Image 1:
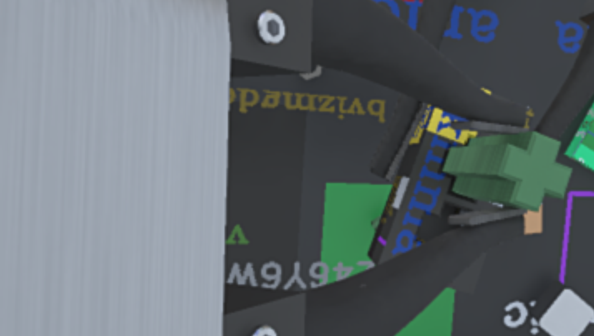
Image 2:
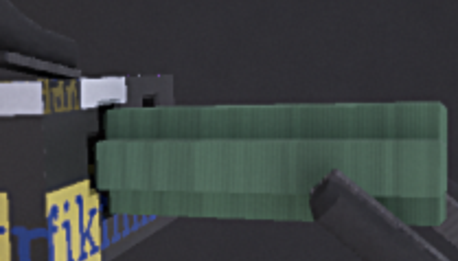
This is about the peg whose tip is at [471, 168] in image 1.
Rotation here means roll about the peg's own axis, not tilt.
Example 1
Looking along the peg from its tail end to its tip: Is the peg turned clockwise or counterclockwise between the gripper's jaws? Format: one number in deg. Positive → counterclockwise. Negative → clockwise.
-19

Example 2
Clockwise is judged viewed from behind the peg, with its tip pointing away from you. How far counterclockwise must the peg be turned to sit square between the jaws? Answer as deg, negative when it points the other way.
19
